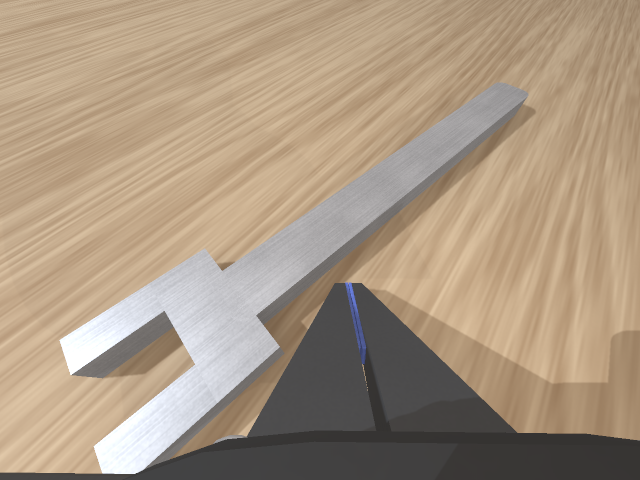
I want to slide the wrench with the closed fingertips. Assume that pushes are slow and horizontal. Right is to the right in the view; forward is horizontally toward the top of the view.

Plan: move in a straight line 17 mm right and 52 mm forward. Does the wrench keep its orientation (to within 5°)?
Yes.
